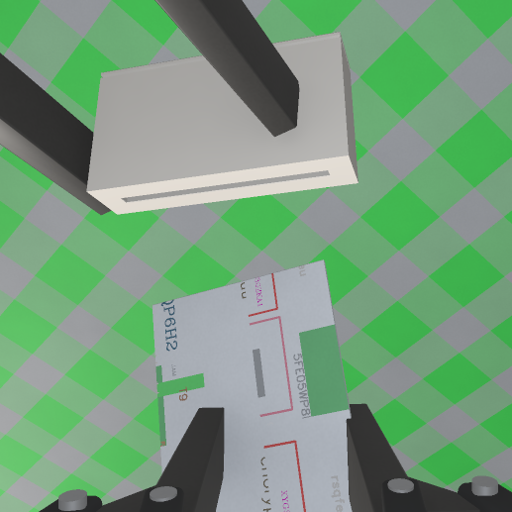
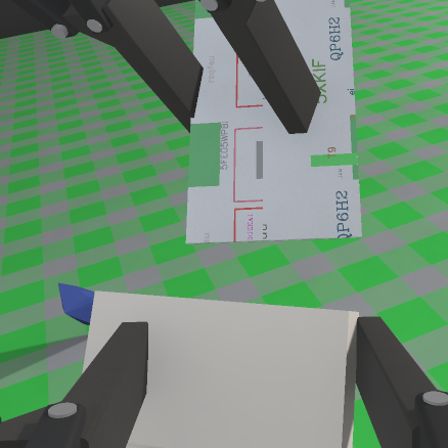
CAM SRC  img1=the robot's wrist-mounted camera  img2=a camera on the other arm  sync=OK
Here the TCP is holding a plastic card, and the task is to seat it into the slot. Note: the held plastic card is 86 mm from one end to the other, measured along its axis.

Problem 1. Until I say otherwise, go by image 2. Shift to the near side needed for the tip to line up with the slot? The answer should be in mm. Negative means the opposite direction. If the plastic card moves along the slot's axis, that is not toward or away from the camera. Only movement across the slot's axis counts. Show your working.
Image 2: tip at (272, 240), slot at (225, 301)
Image 1: tip at (235, 283), slot at (223, 187)
Let g be the gap along the axis, d the offset away from image 2's camera, and s the offset to the right in image 2
s ≈ 11.7 mm
In image 2 it looks 18.8 mm out along the axis: 1.0 g = 18.8
In image 1 it looks 3.9 mm across the axis (right is positive): 0.64 d - 0.77 s = 3.9
Solving: g = 18.8 mm, d = 20.2 mm
Final answer: 20.2
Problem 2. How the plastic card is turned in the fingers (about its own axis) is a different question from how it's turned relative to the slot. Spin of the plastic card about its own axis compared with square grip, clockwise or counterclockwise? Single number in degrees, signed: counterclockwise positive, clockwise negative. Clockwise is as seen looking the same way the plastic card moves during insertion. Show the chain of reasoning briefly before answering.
Across its tip, its midline runs from (190, 243) to (357, 237)
Square in the fingers, that would run from (205, 248) to (349, 231)
So it's rolled about 23° counterclockwise
Final answer: 23
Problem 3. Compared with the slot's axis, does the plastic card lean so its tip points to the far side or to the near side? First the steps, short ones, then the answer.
Tip at (272, 240)
30 mm back along its center line: (272, 147)
If it were straight, that would be at (281, 145)
The difference has a component of 1.9 px to the far side
At about 0.77 px/mm, that's 1.9 / 0.77 = 2.5 mm
Its rear end leans asin(2.5 / 30) = 5° that way, so its tip points to the near side
Final answer: Near side
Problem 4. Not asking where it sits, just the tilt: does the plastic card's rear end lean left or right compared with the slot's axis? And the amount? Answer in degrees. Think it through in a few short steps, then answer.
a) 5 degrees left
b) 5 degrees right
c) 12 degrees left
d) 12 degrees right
Tip at (272, 240)
30 mm back along its center line: (272, 147)
If it were straight, that would be at (281, 145)
The difference has a component of 8.4 px left
At about 3.15 px/mm, that's 8.4 / 3.15 = 2.7 mm
Its rear end leans asin(2.7 / 30) = 5° that way, so its tip points right
Final answer: a
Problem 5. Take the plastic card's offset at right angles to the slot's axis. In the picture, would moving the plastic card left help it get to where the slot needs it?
Yes
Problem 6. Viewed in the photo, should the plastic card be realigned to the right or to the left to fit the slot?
Left
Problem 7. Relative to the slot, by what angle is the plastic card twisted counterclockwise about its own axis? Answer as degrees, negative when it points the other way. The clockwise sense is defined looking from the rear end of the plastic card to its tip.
8
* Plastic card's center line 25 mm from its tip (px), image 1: (245, 372)
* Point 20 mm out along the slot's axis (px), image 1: (221, 260)
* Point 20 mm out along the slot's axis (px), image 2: (233, 225)
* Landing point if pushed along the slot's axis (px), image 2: (267, 304)
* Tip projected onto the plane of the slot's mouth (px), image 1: (236, 221)
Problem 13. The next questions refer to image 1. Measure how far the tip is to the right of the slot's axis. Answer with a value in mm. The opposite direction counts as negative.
3.6
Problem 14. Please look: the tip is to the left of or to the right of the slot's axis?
Right
